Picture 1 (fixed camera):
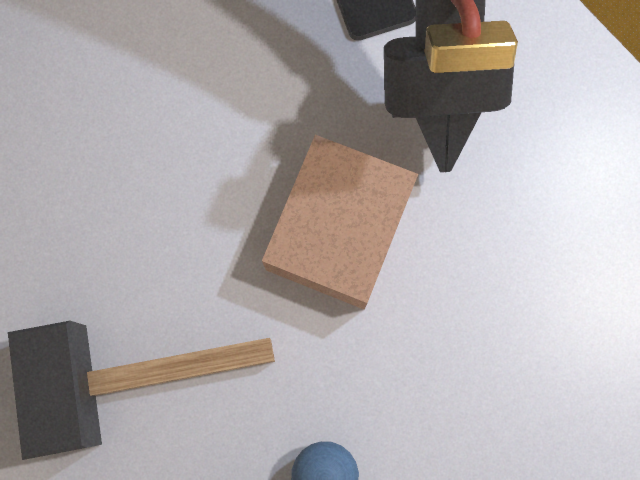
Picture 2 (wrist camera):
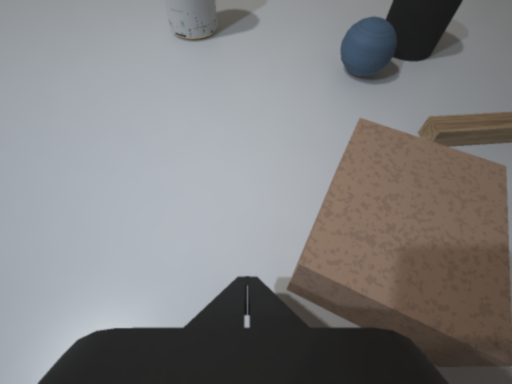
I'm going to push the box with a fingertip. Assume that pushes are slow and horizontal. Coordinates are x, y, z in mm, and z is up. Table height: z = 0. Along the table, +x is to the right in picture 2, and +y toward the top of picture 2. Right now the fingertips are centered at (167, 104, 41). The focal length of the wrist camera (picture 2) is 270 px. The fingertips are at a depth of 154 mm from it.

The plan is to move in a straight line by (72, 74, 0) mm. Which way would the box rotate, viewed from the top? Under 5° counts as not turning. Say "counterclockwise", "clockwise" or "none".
clockwise

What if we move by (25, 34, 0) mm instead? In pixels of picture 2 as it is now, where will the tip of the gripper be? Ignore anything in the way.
(287, 226)
